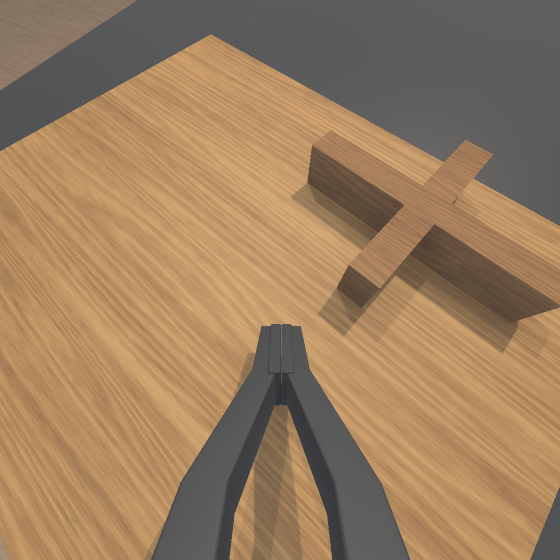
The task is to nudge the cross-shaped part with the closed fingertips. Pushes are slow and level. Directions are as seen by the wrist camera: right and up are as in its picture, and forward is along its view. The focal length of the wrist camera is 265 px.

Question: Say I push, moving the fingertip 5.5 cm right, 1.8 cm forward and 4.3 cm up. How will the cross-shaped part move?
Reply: It slides along with almost no turn.

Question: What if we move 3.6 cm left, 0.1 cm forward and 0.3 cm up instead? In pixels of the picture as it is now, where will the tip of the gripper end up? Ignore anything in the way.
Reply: [216, 333]

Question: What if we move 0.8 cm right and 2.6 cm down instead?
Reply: [295, 386]

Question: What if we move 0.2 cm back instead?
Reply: [281, 340]

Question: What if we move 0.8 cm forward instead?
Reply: [281, 336]
